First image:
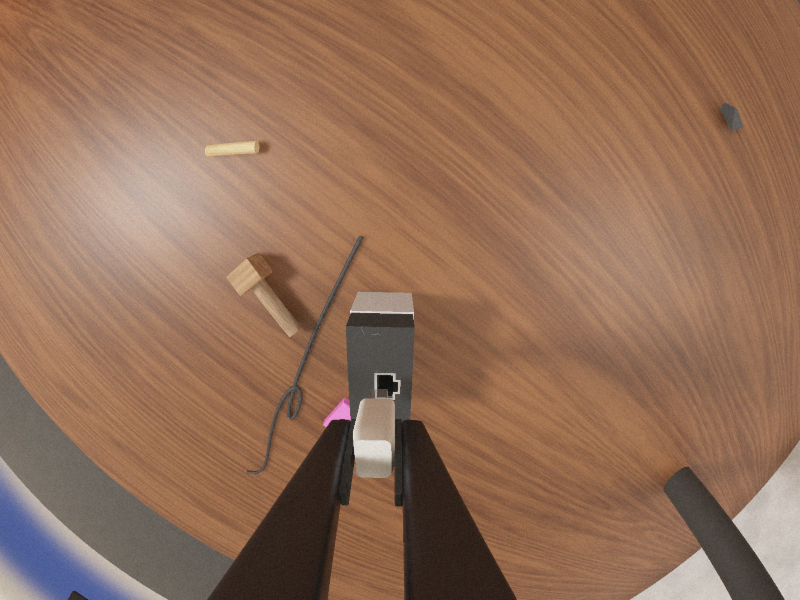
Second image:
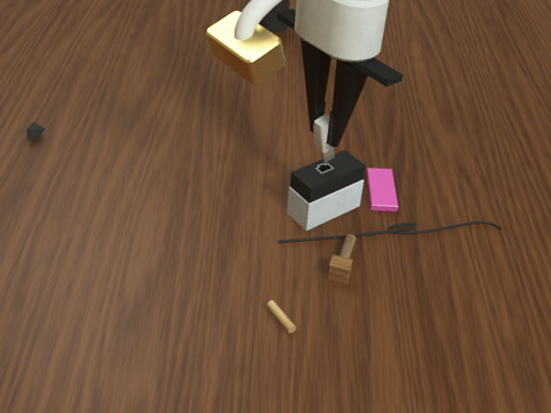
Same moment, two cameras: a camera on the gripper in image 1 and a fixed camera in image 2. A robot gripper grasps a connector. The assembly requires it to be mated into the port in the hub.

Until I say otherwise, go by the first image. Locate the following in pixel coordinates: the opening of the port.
[384, 386]

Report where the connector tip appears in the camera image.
[379, 401]

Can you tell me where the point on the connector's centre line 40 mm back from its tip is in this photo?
[373, 452]

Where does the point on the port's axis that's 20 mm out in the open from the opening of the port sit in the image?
[383, 413]

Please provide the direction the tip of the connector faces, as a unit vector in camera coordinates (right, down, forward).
[-0.01, -0.11, 0.99]

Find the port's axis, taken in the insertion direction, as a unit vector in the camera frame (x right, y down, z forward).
[0.00, -0.31, 0.95]

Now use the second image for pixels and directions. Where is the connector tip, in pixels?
[327, 158]

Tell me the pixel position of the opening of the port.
[324, 168]

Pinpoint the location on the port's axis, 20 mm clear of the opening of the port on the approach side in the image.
[326, 150]

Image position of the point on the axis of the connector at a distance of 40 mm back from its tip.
[324, 124]

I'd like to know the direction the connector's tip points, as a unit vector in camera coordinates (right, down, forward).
[0.12, 0.68, 0.73]

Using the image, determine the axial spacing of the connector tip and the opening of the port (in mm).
11.8 mm

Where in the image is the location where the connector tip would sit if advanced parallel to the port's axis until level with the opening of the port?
[325, 169]

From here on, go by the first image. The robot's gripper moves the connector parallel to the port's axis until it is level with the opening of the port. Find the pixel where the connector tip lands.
[380, 386]

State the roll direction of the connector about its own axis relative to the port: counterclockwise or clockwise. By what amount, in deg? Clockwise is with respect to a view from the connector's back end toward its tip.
counterclockwise, 2 degrees

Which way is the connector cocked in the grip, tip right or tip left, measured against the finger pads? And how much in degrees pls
0 degrees

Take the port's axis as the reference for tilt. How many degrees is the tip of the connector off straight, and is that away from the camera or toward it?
12°, away from the camera

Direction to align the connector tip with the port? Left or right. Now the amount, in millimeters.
right, 1.8 mm

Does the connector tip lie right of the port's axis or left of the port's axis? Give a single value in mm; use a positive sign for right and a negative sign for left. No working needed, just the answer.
-1.8
